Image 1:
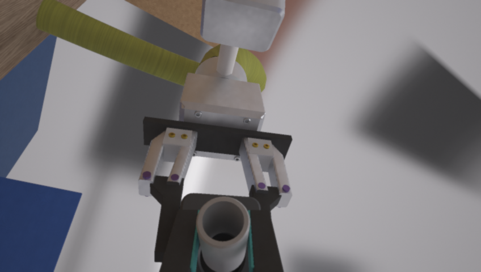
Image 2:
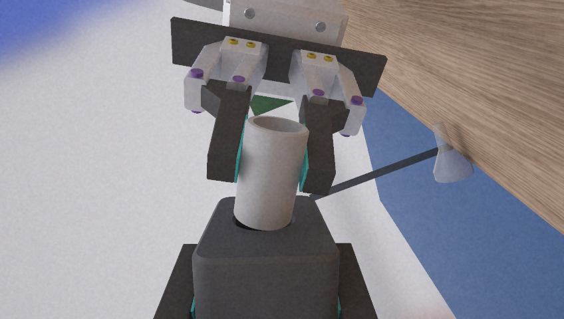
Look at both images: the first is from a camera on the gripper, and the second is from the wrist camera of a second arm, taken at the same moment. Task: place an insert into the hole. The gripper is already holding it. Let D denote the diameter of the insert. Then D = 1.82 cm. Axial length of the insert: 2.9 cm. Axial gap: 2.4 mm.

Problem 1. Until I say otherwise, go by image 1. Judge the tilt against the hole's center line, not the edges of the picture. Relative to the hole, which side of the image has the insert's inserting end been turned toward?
Right
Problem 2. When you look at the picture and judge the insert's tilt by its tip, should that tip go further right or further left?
The tip should go further left.
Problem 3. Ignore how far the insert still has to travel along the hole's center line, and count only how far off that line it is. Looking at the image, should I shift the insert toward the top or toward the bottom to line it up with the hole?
Shift it toward the bottom of the image.
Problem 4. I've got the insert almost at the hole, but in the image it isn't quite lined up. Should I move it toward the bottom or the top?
bottom
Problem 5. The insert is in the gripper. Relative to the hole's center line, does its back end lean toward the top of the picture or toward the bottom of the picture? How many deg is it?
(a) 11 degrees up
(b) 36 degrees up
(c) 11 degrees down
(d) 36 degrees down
a
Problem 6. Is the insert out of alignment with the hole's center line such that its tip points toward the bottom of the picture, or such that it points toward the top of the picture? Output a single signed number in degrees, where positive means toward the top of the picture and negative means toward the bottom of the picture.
-11
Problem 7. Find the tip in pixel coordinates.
(223, 249)
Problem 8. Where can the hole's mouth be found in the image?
(222, 255)
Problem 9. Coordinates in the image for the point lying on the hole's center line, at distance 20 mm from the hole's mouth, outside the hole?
(229, 250)
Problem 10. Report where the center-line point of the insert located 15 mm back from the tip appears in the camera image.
(223, 236)
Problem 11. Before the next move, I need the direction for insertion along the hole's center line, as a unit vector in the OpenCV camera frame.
[-0.20, 0.49, 0.85]
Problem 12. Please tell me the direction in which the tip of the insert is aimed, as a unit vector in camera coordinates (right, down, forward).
[-0.04, 0.66, 0.75]
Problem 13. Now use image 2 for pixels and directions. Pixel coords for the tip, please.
(262, 213)
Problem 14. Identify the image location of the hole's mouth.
(263, 217)
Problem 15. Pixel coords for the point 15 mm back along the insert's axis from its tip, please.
(270, 170)
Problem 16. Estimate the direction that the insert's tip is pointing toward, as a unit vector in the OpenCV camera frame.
[-0.17, 0.92, 0.36]
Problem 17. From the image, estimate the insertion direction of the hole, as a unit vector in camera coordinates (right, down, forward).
[0.00, 0.98, 0.19]
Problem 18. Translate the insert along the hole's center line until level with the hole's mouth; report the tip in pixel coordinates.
(262, 220)
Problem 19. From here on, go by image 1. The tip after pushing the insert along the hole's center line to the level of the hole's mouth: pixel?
(223, 249)
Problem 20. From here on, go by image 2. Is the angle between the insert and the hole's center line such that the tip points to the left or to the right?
left
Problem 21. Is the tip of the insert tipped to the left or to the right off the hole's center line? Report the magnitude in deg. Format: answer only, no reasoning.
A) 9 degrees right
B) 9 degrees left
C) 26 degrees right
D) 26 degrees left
B
